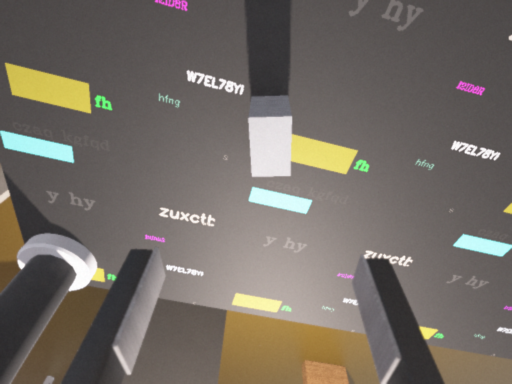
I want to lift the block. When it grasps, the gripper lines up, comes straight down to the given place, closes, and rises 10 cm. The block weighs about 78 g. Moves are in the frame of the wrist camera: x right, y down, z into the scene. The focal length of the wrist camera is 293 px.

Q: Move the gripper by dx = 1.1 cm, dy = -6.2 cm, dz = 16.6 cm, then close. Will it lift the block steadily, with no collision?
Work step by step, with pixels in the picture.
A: Open fingertips: [233, 150] and [306, 152]
Their height above the table: 2.4 cm
Way in: clear.
The fingers overlap it by 2.8 cm from their tips.
Width at the pads: 3.2 cm
Once gripped, the pads press on it head-on.
Weight: about 78 g
Center of mass: [270, 135], 1.7 cm horizontally from the middle of where it's gripped
The pads can hold that.
Answer: Yes.

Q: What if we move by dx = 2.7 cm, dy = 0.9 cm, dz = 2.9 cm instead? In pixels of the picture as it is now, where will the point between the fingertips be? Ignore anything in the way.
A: [319, 268]

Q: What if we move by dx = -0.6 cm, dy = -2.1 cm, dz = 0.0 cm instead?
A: [239, 203]
